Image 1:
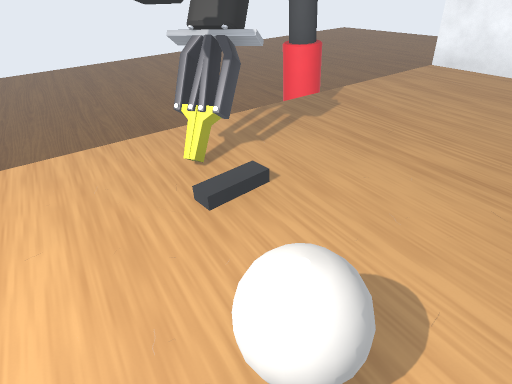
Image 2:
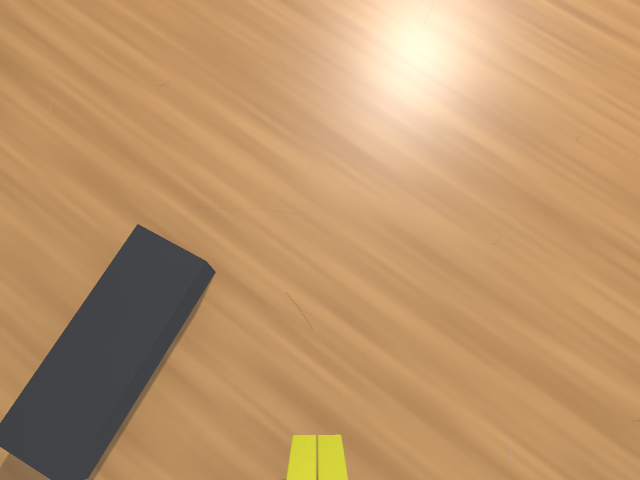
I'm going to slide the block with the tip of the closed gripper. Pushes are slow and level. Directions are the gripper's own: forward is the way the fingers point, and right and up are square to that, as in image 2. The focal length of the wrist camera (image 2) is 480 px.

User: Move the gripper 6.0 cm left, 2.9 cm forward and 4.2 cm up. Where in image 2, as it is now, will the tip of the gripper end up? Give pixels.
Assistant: [96, 262]

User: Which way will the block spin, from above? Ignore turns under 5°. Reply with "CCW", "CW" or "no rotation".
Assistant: CCW
